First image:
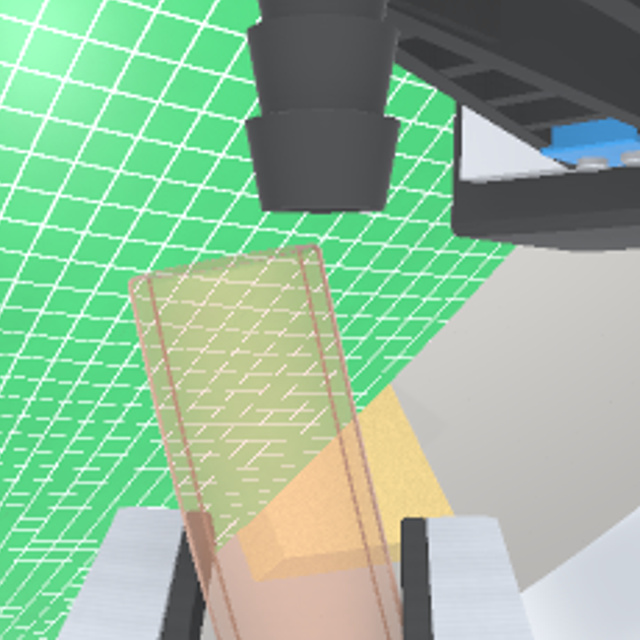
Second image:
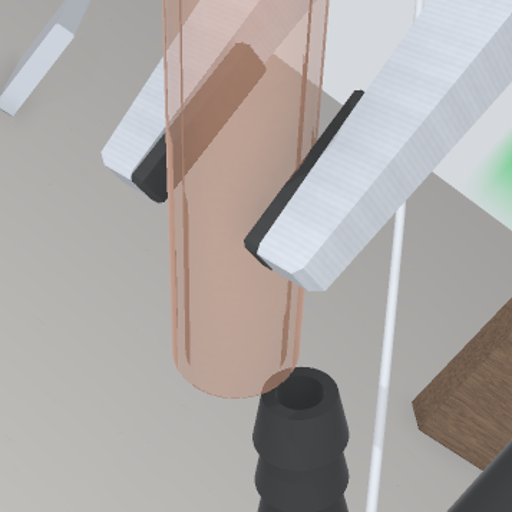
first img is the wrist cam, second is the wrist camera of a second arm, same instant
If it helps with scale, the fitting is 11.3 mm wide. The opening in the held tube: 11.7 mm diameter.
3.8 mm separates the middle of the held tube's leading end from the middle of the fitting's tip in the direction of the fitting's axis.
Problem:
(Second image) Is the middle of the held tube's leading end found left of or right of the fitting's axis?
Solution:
Left
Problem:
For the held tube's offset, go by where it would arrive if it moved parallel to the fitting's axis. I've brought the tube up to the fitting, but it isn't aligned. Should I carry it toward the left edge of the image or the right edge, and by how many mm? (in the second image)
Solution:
The right edge, 7 mm
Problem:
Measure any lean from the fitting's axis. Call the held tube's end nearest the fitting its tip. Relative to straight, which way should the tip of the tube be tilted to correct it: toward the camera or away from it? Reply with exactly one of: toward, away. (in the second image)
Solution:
toward
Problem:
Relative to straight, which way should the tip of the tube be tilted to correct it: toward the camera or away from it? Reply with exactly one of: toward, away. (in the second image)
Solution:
toward
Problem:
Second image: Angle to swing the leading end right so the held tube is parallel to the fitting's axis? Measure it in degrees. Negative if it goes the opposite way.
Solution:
+3.5
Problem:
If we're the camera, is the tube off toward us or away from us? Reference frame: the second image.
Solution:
away from us
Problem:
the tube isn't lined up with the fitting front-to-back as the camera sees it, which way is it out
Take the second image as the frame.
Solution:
back, away from the camera
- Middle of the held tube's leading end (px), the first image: (223, 262)
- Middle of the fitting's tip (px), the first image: (323, 210)
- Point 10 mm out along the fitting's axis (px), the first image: (324, 349)
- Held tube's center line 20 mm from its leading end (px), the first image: (280, 510)
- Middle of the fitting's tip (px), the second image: (299, 392)
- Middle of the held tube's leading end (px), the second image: (236, 347)
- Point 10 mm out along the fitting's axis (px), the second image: (298, 322)
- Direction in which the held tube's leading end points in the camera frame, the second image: [-0.08, 0.79, 0.61]
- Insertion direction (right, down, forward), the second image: [0.00, 0.89, 0.45]
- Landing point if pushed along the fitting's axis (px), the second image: (237, 372)
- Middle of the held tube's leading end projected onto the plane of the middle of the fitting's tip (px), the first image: (223, 212)
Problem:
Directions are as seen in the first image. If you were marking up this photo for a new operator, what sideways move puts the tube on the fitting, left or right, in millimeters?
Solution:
Right, 7 mm
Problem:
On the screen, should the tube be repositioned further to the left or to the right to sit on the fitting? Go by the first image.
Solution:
It should be repositioned further to the right.
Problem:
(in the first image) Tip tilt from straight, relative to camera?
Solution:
3.5° toward the camera.
